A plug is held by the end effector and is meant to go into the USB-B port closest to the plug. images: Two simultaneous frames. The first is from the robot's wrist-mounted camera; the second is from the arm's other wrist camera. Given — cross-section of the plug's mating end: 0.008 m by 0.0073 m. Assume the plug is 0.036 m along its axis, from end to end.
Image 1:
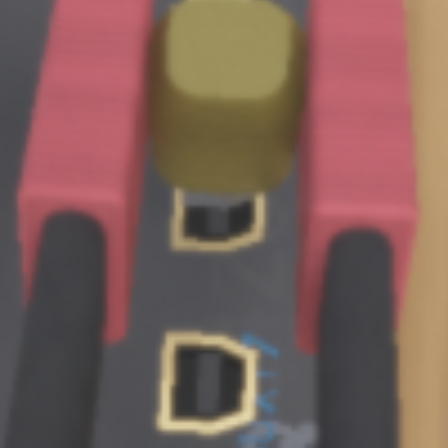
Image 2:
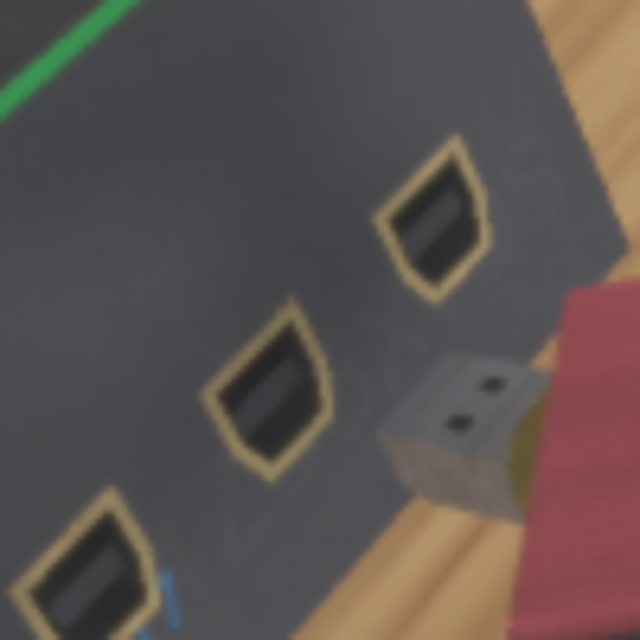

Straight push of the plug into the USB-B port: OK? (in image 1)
Yes. It's lined up and straight, so guide it straight in.
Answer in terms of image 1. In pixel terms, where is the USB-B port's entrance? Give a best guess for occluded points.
(219, 204)
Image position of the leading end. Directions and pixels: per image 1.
(221, 167)
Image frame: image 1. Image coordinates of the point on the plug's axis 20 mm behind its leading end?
(224, 108)
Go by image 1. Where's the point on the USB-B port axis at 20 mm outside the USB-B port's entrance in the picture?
(222, 155)
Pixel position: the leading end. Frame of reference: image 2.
(432, 432)
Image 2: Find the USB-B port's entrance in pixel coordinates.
(275, 397)
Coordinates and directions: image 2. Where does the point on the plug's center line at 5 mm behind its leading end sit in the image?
(489, 445)
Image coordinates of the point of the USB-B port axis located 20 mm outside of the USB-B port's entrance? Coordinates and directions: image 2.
(490, 447)
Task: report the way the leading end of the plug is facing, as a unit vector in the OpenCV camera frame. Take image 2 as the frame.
[-0.81, -0.06, 0.58]
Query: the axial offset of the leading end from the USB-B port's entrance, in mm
15
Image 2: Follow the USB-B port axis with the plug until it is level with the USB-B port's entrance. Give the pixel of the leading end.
(276, 396)
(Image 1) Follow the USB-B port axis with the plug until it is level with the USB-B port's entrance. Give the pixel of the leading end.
(219, 203)
